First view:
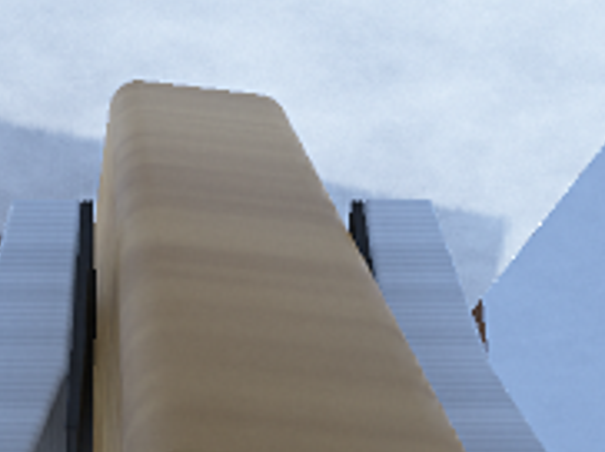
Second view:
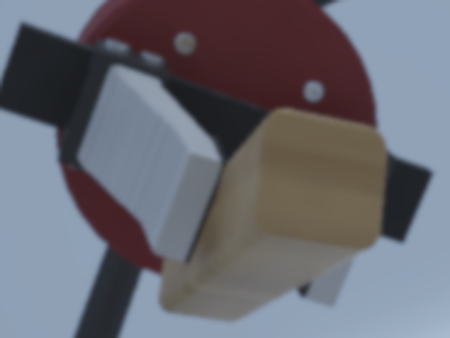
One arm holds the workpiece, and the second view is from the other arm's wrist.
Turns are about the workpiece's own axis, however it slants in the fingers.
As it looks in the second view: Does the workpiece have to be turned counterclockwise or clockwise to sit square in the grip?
clockwise
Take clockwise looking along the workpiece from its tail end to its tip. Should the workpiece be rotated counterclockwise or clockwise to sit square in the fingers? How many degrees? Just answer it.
counterclockwise, 7°
